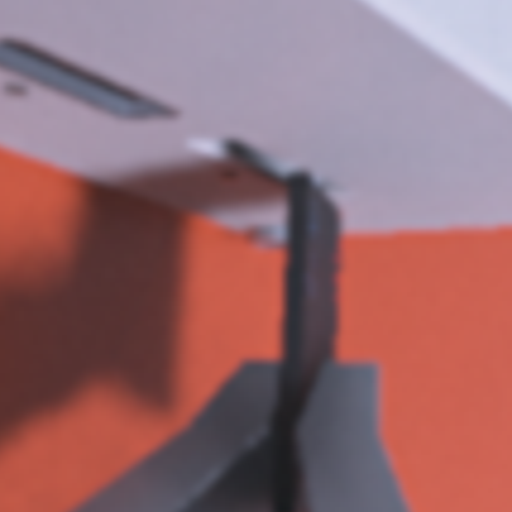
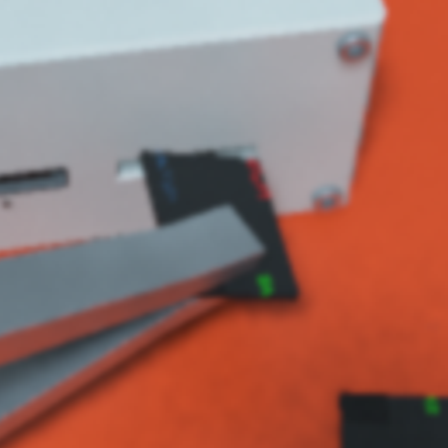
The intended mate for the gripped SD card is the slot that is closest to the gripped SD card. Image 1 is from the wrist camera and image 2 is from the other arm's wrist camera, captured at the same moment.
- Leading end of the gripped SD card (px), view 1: x=317, y=192
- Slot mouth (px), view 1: x=279, y=171
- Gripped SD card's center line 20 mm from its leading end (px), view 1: x=309, y=394
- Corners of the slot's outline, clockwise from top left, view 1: x=192, y=143, x=233, y=141, x=355, y=196, x=319, y=197
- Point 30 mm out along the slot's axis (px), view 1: x=259, y=477
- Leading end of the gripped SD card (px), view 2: x=199, y=157
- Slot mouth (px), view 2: x=188, y=161
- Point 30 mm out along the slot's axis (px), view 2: x=219, y=291
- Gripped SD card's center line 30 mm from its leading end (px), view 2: x=236, y=287
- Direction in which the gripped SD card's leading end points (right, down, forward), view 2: [-0.23, -0.81, 0.54]
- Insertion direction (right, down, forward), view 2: [-0.20, -0.81, 0.55]
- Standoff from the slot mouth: 2.0 mm
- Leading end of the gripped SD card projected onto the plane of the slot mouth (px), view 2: x=197, y=148
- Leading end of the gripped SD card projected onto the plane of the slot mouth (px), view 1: x=318, y=173
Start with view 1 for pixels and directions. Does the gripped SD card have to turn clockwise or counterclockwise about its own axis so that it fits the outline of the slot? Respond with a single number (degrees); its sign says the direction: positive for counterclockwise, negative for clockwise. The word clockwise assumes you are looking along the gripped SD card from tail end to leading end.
19
